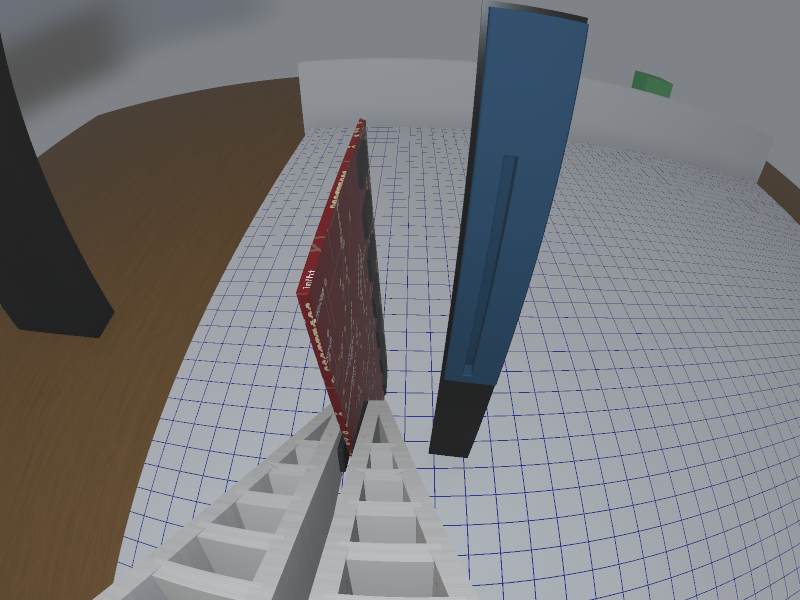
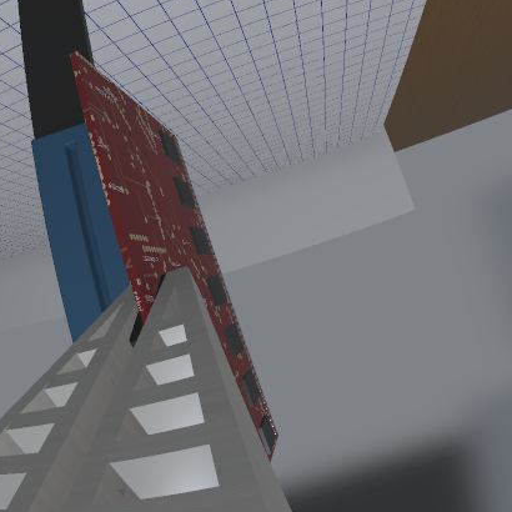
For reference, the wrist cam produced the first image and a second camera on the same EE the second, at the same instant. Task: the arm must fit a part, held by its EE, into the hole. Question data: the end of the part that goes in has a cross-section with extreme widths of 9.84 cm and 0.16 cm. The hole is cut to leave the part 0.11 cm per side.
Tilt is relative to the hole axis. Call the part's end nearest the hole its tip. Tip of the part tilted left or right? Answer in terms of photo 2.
Right
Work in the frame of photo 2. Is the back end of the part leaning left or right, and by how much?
Left, 7°
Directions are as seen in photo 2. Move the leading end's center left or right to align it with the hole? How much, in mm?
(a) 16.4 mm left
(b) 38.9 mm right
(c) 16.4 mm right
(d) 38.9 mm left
d
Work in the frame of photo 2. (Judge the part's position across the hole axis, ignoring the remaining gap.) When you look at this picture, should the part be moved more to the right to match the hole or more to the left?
left
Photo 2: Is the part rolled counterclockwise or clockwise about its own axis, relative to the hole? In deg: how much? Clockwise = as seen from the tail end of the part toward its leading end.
counterclockwise, 2°
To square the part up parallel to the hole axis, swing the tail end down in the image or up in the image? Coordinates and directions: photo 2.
up
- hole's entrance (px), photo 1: (485, 292)
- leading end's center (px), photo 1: (375, 263)
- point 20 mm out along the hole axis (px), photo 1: (485, 336)
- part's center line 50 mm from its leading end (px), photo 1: (361, 394)
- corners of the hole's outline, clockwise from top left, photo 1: (504, 157), (518, 159), (471, 375), (462, 374)
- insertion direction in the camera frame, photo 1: [0.15, -0.70, 0.70]
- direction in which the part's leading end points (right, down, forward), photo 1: [0.01, -0.70, 0.71]
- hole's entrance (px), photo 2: (101, 288)
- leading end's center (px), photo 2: (223, 286)
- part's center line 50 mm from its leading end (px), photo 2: (172, 297)
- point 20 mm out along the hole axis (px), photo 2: (78, 288)
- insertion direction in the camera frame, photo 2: [0.08, 0.27, 0.96]
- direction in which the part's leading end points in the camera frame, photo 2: [0.21, 0.21, 0.95]
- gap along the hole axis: 2.7 mm
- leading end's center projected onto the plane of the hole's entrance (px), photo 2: (224, 286)
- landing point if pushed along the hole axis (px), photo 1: (377, 258)
